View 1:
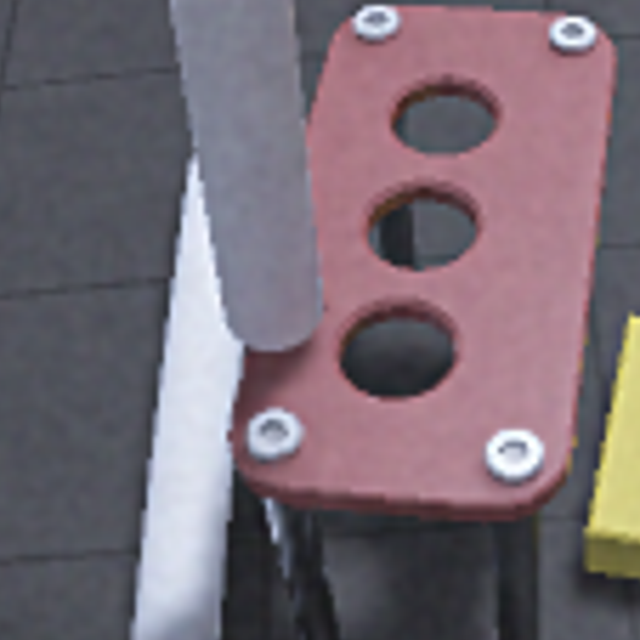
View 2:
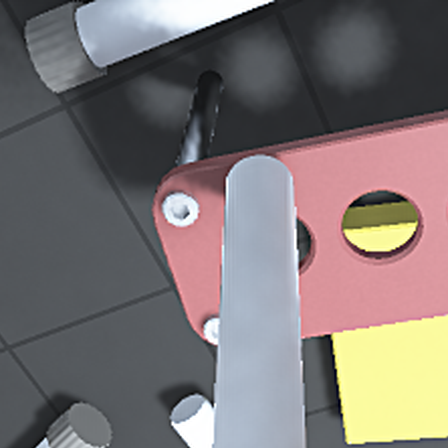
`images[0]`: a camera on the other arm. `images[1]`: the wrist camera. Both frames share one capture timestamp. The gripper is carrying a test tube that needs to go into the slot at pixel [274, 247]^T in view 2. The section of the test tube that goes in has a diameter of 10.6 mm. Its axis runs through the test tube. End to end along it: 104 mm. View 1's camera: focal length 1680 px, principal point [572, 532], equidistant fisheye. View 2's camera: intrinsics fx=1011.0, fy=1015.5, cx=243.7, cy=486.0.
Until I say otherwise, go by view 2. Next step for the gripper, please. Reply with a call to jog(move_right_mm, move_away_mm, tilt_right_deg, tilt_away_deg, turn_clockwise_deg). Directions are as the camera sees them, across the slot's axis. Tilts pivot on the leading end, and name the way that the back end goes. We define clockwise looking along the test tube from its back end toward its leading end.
jog(3.5, 12.4, -4, 1, 0)
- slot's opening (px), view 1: [396, 348]
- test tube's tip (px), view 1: [275, 316]
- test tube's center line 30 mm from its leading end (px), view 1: [243, 95]
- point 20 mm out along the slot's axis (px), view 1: [382, 218]
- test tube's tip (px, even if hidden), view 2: [259, 184]
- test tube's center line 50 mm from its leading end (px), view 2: [259, 390]
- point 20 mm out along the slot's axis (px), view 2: [266, 318]
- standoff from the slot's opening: 3 mm
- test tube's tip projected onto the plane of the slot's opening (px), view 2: [260, 175]
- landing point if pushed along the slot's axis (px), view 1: [278, 332]
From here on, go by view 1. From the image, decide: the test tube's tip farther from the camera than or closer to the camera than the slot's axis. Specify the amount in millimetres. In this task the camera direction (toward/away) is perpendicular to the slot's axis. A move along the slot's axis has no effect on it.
farther, 5 mm
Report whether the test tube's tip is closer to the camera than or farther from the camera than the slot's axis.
farther
